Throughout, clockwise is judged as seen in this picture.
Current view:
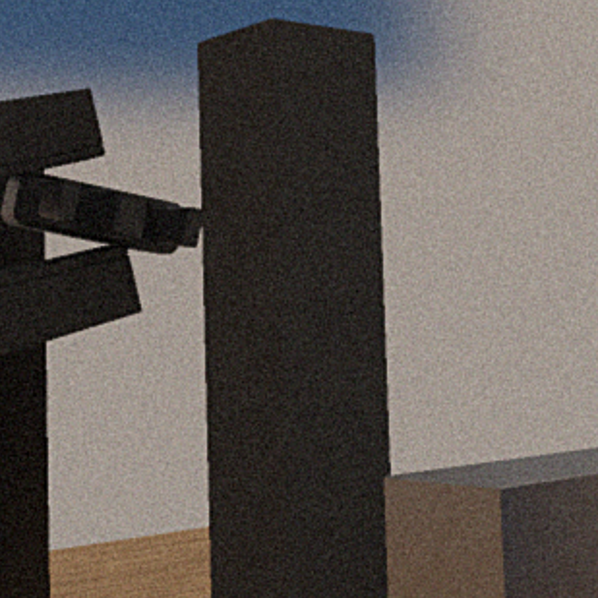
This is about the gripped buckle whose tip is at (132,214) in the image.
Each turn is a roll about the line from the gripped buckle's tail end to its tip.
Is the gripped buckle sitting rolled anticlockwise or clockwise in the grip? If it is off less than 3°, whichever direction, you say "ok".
clockwise

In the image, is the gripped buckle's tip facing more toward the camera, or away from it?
toward

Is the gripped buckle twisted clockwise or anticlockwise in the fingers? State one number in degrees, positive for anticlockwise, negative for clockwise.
-25.0
